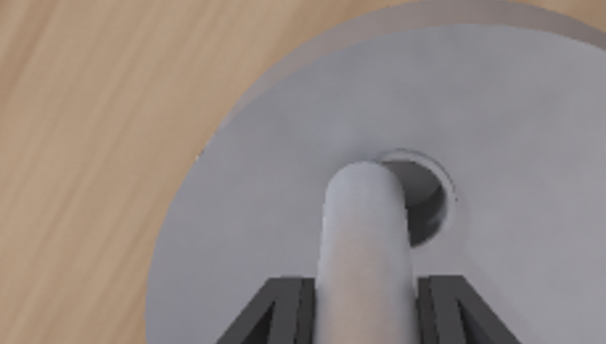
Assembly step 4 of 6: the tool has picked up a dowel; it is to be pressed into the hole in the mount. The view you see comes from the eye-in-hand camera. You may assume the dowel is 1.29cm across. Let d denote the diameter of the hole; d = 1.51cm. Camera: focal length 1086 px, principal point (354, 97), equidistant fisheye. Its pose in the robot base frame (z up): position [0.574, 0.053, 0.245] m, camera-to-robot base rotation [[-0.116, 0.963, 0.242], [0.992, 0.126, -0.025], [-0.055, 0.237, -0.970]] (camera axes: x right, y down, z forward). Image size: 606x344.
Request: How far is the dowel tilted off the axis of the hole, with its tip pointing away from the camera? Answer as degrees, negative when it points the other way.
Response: 0

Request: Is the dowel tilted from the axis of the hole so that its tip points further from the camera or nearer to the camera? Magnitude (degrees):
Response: 0 deg

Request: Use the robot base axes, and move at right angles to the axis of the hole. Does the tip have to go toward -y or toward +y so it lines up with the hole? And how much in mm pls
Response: +y, 6.1 mm

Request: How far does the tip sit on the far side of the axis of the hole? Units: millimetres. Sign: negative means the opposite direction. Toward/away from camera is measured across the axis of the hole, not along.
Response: -1.3

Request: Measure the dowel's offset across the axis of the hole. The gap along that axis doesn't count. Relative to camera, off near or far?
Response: Near

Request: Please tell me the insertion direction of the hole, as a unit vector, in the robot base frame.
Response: [0.00, 0.00, -1.00]

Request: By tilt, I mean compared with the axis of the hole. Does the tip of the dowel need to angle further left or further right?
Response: Further right

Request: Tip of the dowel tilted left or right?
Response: Left

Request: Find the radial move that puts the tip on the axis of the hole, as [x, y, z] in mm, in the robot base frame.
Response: [1.0, 6.1, 0.0]

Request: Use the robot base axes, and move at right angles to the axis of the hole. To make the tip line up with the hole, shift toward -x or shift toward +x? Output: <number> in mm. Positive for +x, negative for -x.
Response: 1.0

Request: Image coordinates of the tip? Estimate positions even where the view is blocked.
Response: (364, 195)

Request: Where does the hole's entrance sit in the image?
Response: (400, 205)

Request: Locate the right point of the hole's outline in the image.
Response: (445, 209)

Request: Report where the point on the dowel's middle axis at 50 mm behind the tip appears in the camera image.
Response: (366, 328)

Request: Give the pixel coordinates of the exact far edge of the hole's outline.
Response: (396, 247)

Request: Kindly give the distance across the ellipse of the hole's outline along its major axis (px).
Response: 91 px

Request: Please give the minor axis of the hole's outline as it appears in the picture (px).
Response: 85 px

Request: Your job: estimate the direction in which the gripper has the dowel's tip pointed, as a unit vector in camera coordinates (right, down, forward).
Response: [0.00, -0.24, 0.97]

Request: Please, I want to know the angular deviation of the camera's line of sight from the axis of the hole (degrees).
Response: 19 deg

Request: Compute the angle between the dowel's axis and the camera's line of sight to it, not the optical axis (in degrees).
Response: 19 deg

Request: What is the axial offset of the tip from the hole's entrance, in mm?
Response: 0.4 mm

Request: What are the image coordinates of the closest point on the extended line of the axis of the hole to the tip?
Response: (400, 206)

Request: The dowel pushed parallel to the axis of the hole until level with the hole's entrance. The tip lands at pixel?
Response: (364, 195)

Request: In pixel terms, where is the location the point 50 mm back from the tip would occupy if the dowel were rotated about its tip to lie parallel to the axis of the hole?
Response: (345, 328)
